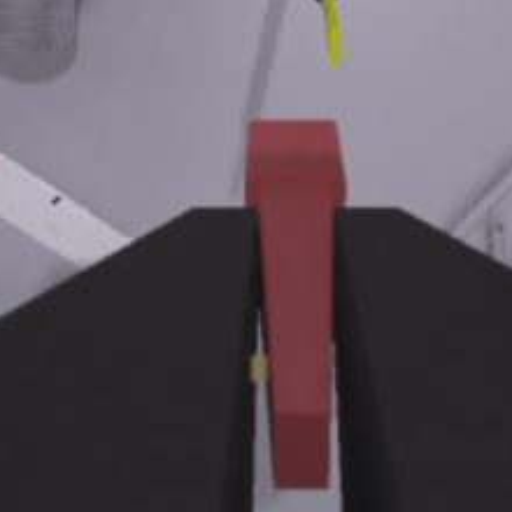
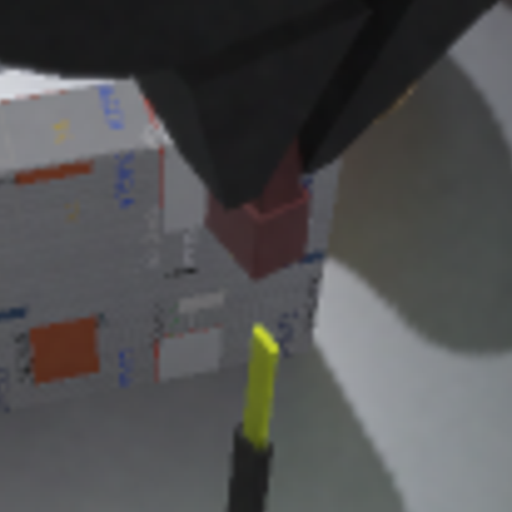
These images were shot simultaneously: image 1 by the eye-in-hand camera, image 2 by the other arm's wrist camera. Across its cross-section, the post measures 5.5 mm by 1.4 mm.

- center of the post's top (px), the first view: (334, 46)
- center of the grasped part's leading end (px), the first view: (292, 177)
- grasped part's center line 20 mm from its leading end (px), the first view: (296, 303)
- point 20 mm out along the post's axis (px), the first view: (345, 118)
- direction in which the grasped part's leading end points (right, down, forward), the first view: [-0.01, -0.34, 0.94]
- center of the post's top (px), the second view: (265, 339)
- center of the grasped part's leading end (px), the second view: (254, 241)
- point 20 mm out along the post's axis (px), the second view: (276, 254)
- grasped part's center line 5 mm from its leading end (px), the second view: (256, 215)
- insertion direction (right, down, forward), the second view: [0.00, 0.56, 0.83]
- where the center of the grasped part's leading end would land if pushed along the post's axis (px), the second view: (242, 364)
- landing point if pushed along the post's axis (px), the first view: (290, 62)
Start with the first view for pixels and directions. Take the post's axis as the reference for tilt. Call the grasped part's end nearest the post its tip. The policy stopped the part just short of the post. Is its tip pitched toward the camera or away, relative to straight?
Its tip is pitched away from the camera.
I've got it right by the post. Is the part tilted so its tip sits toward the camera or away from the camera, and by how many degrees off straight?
Tip away from the camera, 3°
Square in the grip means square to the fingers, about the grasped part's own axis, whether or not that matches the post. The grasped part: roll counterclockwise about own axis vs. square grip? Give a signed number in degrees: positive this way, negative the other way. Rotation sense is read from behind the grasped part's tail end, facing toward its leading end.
0
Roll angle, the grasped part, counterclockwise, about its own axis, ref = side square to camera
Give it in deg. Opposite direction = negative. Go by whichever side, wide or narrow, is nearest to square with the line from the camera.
-2
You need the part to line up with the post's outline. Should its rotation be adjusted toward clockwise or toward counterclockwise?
It should be adjusted toward counterclockwise.
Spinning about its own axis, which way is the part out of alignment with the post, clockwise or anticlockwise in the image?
It's out clockwise.
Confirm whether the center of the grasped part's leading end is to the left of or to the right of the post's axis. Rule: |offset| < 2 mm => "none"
left
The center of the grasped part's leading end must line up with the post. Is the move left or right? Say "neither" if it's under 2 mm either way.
right
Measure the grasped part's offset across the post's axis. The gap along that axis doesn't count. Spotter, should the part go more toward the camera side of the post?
Yes
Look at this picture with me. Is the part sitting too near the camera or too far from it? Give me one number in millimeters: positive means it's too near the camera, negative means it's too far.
-1.6 mm
